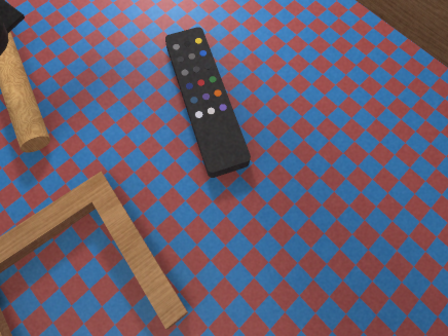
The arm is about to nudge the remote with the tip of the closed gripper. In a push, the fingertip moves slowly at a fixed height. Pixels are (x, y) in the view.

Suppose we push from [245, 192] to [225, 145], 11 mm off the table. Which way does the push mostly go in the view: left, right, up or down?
up

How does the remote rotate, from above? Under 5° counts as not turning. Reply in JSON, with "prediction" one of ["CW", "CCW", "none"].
{"prediction": "none"}
